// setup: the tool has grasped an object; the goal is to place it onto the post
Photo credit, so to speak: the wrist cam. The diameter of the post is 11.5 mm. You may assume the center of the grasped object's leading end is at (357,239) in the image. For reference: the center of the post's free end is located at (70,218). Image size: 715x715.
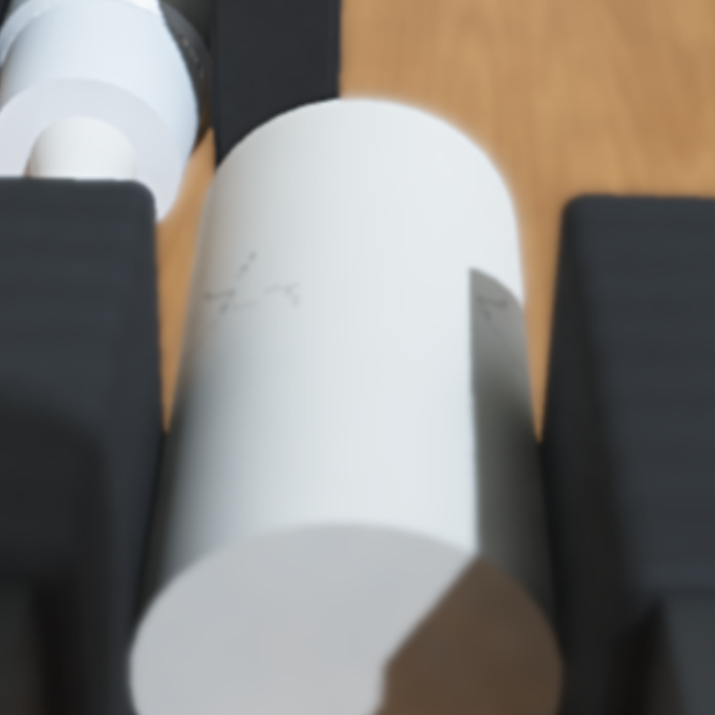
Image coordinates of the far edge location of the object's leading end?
(332,366)
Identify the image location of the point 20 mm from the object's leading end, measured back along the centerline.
(351,492)
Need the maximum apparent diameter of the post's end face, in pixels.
68
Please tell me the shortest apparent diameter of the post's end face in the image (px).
57
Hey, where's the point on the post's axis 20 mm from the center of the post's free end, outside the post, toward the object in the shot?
(7,461)
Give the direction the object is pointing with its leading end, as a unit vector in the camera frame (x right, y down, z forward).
[0.00, -0.60, 0.80]
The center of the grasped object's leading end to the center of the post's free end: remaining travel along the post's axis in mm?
2.4 mm
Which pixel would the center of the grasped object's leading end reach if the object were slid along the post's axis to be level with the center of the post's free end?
(358,213)
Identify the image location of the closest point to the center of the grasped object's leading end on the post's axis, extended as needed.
(63,243)
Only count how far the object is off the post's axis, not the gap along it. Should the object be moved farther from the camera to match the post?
Yes
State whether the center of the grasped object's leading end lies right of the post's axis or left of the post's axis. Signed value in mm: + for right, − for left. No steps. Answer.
14.4
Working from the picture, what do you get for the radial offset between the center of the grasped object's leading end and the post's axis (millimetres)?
14.7
